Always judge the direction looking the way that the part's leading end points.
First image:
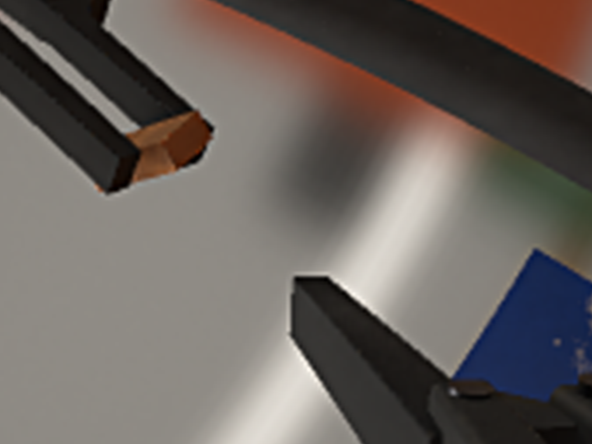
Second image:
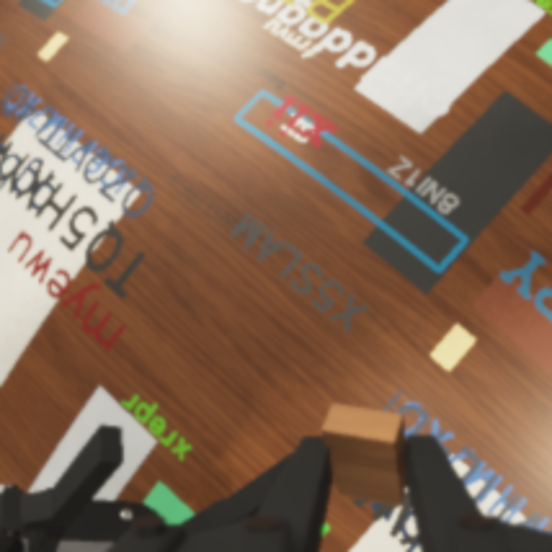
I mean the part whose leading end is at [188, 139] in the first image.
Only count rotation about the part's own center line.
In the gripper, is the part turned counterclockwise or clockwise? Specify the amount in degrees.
Clockwise, 16°
